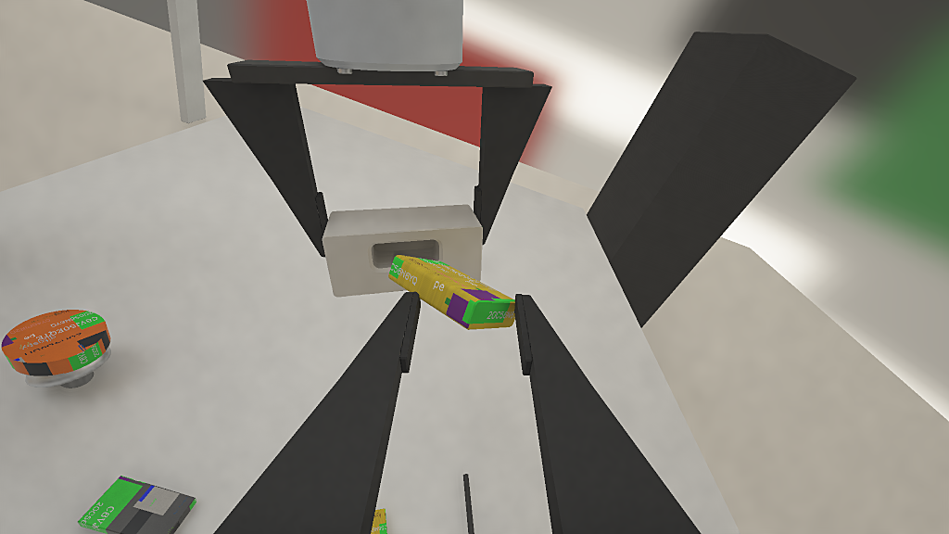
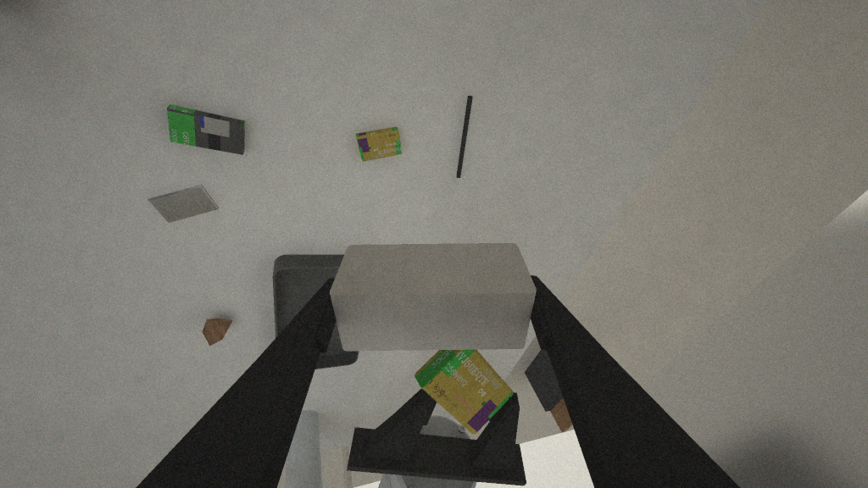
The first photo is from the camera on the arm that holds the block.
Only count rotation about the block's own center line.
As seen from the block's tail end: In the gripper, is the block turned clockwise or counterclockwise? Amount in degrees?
27° clockwise

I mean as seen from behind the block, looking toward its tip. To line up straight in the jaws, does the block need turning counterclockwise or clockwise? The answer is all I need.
Counterclockwise

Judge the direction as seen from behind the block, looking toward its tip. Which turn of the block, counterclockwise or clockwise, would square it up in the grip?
Counterclockwise

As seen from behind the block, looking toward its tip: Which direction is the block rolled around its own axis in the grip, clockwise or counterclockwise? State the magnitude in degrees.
27° clockwise
